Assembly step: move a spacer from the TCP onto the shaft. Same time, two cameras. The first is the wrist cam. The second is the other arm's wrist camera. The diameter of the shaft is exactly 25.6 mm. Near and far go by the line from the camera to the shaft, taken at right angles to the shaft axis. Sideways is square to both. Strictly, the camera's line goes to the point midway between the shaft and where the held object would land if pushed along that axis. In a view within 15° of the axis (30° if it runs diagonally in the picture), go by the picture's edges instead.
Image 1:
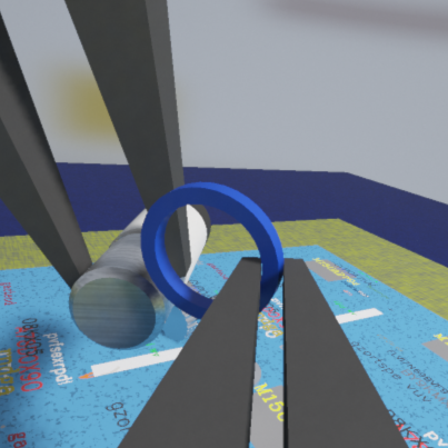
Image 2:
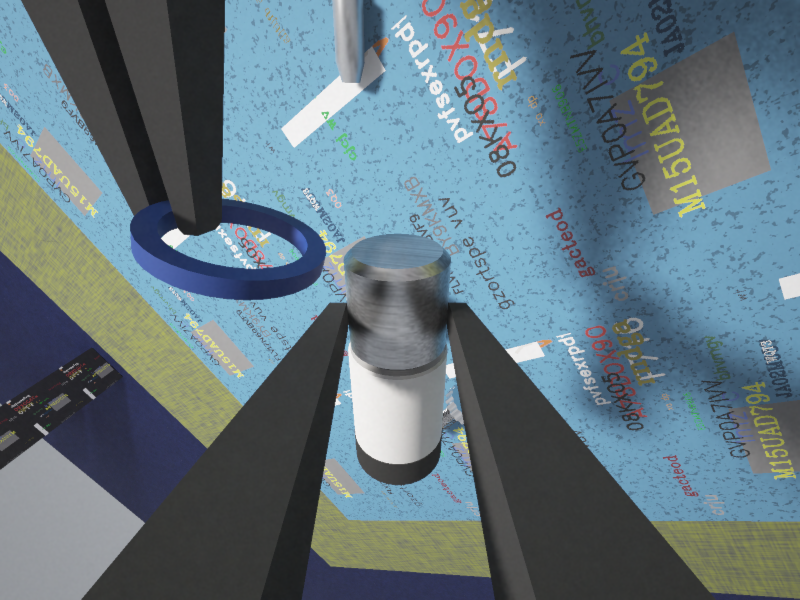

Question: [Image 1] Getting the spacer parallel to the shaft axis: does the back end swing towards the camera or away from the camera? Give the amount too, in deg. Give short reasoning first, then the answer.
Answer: Leading end at (214, 252)
10 mm back along its center line: (194, 272)
If it were straight, that would be at (207, 271)
The difference has a component of 7.9 px away from the camera
At about 4.21 px/mm, that's 7.9 / 4.21 = 1.9 mm
Its back end leans asin(1.9 / 10) = 11° that way, so its leading end points towards the camera
Final answer: Towards, 11°

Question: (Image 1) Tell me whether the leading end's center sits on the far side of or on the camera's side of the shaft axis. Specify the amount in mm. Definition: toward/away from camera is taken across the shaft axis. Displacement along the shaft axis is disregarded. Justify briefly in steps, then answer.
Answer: Image 1: leading end at (214, 252), shaft at (114, 314)
Image 2: leading end at (236, 252), shaft at (397, 249)
Let g be the gap along the axis, d the offset away from image 1's camera, and s the offset to the right in image 1
s ≈ 13.5 mm
In image 1 it looks -22.8 mm out along the axis: 0.62 g + 0.78 d - 0.07 s = -22.8
In image 2 it looks -0.3 mm out along the axis: 0.93 g + 0.27 d + 0.26 s = -0.3
Solving: g = 5.2 mm, d = -32.2 mm
Final answer: Camera's side, 32.2 mm

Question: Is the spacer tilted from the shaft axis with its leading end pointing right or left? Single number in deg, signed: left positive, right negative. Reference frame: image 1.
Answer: -13

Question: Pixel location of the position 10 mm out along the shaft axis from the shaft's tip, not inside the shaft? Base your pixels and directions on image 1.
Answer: (98, 336)

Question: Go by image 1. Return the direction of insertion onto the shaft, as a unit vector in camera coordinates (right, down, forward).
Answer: [0.00, -0.36, 0.93]

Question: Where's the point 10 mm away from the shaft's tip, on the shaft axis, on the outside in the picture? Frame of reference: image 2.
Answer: (397, 207)

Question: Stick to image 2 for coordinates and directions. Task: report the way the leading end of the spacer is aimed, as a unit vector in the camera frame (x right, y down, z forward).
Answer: [-0.29, 0.82, 0.49]

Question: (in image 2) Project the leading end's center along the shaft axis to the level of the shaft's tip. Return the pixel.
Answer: (241, 276)

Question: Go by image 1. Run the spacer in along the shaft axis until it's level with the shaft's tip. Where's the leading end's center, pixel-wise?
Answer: (218, 243)
